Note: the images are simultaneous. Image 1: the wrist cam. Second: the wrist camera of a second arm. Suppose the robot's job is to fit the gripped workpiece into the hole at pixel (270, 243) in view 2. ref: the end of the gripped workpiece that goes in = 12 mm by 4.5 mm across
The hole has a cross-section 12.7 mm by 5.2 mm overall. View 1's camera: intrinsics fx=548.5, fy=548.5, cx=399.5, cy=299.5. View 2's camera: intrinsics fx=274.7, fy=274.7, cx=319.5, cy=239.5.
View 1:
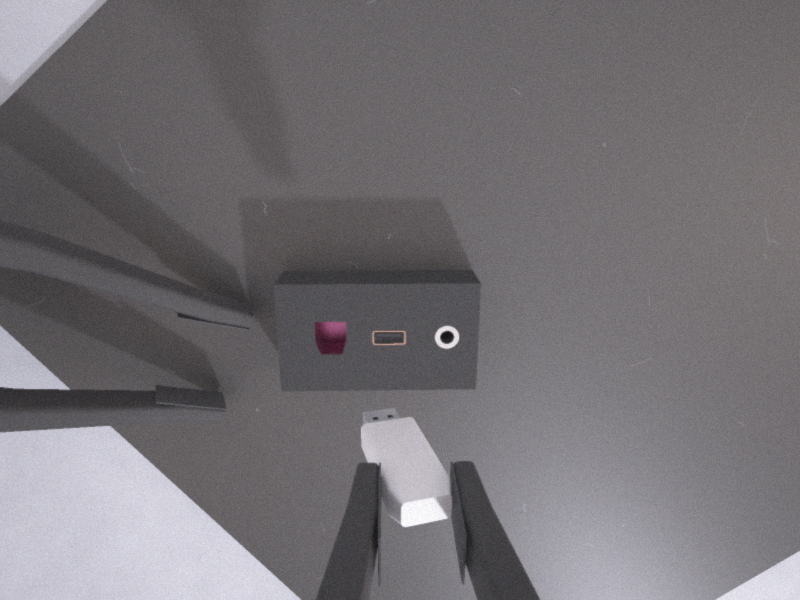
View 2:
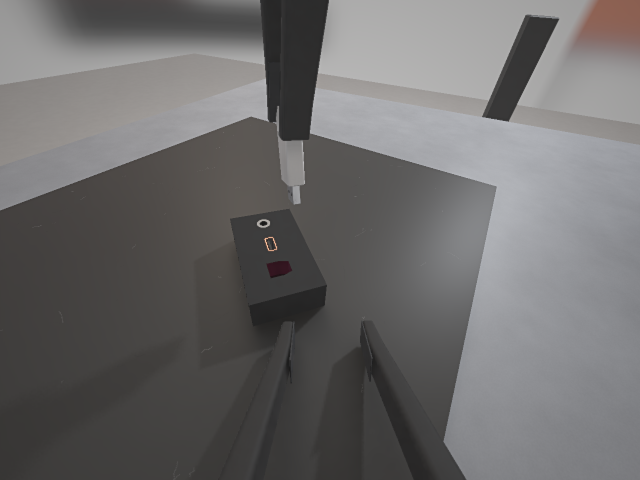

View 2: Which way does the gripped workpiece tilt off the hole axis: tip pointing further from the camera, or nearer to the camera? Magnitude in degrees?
15° nearer

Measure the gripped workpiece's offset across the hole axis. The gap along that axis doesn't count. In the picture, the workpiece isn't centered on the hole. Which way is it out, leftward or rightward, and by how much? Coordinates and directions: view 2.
Rightward, 17 mm

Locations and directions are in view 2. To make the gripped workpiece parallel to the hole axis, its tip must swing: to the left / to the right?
Left

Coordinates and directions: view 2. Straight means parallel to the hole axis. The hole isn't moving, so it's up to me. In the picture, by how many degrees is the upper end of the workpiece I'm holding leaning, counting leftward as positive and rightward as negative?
3°
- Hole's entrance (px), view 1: [389, 337]
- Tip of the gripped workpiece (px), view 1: [378, 415]
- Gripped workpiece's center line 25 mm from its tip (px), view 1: [398, 453]
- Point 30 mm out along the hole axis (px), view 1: [389, 368]
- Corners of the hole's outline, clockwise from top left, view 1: [373, 332], [404, 331], [404, 343], [373, 343]
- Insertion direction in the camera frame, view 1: [-0.03, -0.30, 0.95]
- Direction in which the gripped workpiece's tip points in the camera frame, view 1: [-0.28, -0.30, 0.91]
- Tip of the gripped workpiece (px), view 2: [294, 201]
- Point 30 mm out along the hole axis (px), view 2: [267, 208]
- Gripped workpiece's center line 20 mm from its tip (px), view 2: [292, 168]
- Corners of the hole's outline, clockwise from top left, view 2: [265, 238], [272, 237], [276, 249], [269, 250]
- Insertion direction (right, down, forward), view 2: [-0.05, 0.75, 0.66]
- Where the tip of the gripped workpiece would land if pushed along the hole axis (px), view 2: [294, 243]
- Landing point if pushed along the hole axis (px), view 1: [379, 373]
